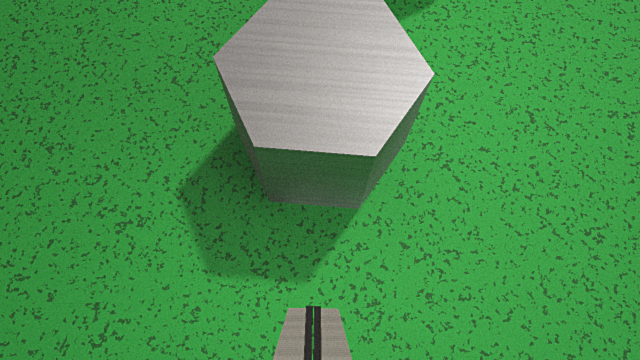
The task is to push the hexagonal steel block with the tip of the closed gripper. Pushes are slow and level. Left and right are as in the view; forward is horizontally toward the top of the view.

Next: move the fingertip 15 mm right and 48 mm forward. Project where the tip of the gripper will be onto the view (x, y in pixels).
(369, 136)

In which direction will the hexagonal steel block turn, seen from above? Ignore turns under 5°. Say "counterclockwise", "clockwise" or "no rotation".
counterclockwise

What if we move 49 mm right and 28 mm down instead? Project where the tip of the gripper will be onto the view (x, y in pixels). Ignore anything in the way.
(482, 329)

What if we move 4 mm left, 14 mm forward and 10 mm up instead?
(294, 250)

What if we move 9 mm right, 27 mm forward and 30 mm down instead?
(342, 238)

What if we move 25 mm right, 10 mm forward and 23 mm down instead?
(401, 292)

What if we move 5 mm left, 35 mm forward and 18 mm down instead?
(296, 201)
